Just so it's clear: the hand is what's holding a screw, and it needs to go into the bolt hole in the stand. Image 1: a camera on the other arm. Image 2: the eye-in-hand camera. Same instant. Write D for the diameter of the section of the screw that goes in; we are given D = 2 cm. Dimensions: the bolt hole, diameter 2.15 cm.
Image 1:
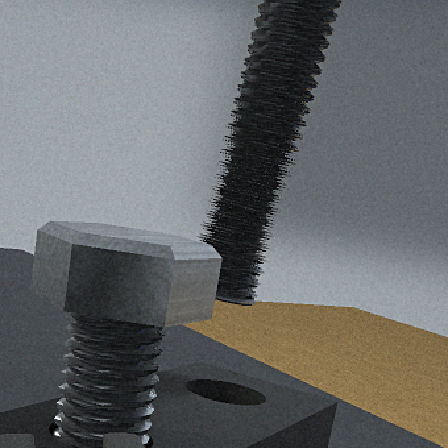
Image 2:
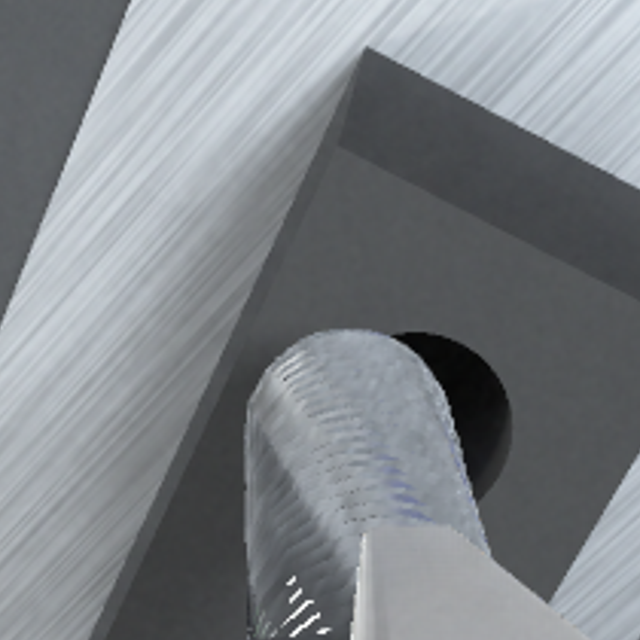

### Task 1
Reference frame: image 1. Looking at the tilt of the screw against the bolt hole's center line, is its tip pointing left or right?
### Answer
left
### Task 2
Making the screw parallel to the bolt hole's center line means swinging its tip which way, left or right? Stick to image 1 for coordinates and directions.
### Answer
right
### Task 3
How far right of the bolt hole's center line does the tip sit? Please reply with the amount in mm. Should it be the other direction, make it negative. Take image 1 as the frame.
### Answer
-6.3
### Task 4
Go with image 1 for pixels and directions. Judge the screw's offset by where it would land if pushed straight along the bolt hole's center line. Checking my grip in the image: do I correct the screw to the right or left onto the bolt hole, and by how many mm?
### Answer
Right, 6.3 mm
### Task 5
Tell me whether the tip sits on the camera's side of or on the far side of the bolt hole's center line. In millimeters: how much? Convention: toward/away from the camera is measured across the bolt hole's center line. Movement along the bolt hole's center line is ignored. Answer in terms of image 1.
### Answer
8.0 mm to the far side
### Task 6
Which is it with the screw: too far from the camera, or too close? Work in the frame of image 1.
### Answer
Too far from the camera, 8.0 mm.
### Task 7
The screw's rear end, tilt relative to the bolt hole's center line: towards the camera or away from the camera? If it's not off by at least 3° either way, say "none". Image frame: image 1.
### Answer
none
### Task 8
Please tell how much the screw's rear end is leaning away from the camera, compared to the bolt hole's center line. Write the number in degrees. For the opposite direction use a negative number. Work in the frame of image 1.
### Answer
+1.2
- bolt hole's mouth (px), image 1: (225, 391)
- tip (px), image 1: (218, 296)
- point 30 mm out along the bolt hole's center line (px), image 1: (246, 279)
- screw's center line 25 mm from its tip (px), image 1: (244, 203)
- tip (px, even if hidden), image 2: (346, 425)
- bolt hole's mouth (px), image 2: (413, 431)
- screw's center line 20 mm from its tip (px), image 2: (356, 491)
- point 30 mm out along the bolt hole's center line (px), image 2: (405, 529)
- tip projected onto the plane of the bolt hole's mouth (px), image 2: (357, 356)
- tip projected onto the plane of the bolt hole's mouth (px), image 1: (203, 380)
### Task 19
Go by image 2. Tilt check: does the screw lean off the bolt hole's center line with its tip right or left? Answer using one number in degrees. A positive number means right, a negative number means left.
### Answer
-5.2
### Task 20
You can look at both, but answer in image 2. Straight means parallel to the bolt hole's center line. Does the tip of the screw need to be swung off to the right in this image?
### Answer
Yes.
